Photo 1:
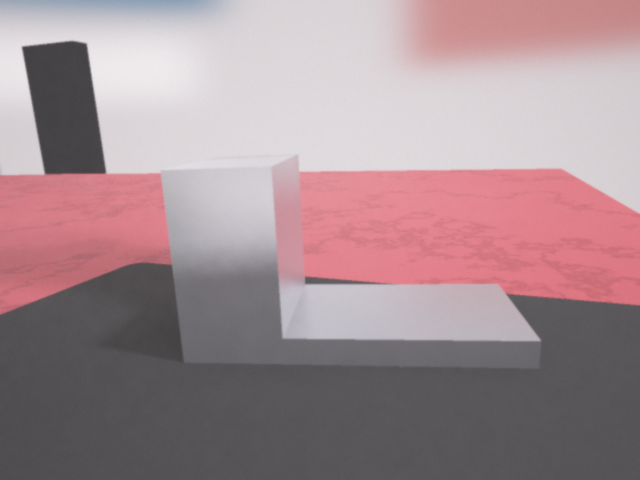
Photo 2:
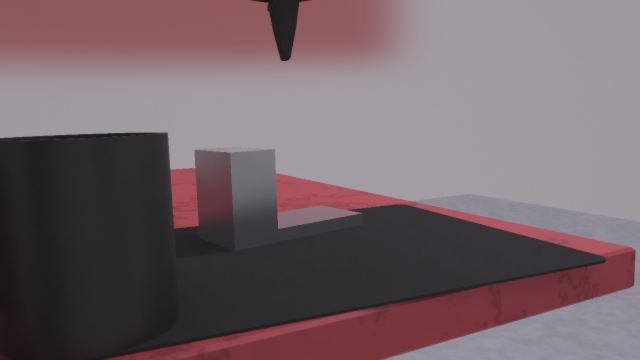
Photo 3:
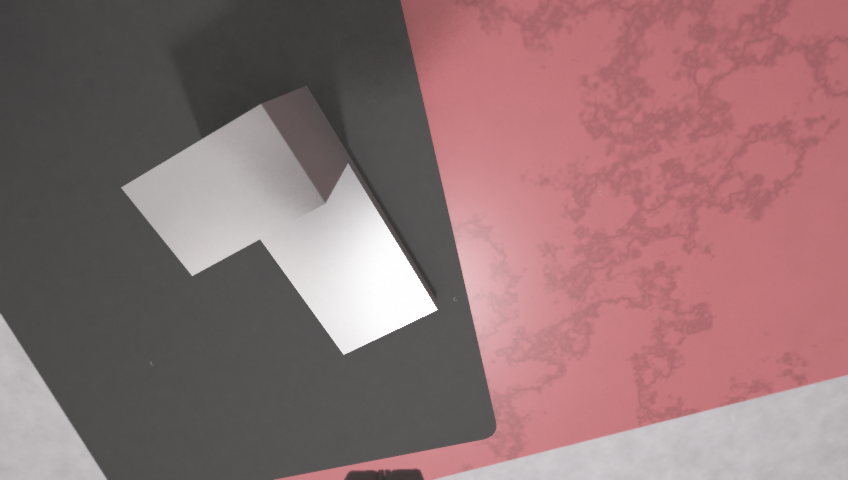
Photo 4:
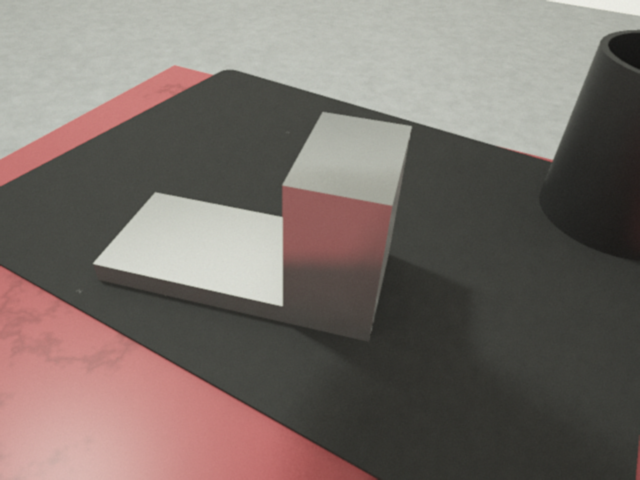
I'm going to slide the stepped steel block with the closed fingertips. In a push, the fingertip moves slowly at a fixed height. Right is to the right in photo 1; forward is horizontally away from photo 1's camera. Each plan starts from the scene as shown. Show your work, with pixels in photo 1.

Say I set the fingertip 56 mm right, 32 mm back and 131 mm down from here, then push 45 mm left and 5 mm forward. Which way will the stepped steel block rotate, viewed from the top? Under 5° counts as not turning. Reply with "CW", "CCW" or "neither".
Center of mass: (285, 266)
Path: (582, 313) to (457, 313)
The line of the push goes through the center of mass.
That leaves almost no lever to turn it.
Answer: neither

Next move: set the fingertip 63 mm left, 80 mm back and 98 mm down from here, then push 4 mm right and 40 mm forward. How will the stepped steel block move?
Center of mass: (285, 266)
Path: (238, 285) to (270, 246)
The line of the push goes through the center of mass.
That leaves almost no lever to turn it.
Answer: It slides along with almost no turn.
